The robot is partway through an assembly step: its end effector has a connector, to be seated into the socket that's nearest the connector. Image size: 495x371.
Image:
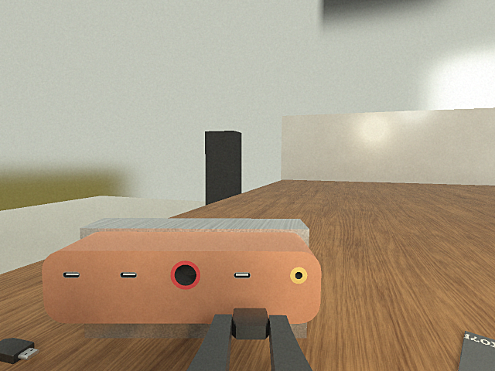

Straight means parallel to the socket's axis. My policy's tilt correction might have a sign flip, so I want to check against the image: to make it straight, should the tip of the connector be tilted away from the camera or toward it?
The tip should be tilted toward the camera.
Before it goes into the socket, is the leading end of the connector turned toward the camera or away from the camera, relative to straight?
away
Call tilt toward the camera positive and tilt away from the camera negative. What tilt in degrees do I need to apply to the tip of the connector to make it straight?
+15°
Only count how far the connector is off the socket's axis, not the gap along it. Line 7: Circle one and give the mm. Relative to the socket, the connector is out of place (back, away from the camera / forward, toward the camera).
Back, away from the camera, 6.7 mm
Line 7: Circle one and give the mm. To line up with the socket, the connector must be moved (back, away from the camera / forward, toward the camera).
Forward, toward the camera, 6.7 mm
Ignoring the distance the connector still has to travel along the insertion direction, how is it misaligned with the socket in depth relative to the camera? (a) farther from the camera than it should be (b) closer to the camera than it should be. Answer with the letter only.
a
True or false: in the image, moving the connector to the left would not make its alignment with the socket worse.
True
